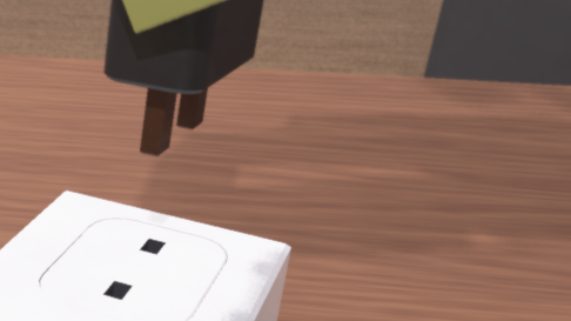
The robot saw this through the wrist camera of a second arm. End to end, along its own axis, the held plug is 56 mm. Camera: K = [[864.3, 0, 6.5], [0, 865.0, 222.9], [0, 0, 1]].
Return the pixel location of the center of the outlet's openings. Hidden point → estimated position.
[136, 267]

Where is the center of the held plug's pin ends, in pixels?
[172, 138]

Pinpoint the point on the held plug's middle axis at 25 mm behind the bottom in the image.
[189, 18]

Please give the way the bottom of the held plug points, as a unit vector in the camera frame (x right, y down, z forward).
[-0.06, 0.91, 0.40]

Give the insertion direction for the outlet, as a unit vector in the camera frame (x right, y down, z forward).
[-0.01, 0.88, 0.47]

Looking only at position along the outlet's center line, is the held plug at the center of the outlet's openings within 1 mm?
no

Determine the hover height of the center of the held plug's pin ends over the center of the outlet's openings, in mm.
31.2 mm

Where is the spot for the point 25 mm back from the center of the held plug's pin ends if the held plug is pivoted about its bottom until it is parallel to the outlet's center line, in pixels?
[185, 20]

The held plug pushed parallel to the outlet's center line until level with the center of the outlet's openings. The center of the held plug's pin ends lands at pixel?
[158, 265]

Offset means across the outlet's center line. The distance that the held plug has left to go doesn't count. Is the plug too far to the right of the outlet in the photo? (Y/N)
Y

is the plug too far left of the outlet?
no

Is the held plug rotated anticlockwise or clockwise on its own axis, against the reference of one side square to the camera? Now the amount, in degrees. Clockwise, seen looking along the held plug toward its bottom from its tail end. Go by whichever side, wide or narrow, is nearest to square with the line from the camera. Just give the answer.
clockwise, 17°

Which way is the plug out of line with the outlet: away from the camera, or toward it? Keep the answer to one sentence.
It is out of line away from the camera.

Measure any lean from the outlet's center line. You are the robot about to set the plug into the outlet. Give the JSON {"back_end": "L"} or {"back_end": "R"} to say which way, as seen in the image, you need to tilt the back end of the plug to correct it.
{"back_end": "L"}

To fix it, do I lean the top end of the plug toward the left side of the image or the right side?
Left side

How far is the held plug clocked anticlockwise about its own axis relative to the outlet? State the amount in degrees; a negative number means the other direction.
-1

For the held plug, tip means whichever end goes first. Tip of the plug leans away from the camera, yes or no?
No

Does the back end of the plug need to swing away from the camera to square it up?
No
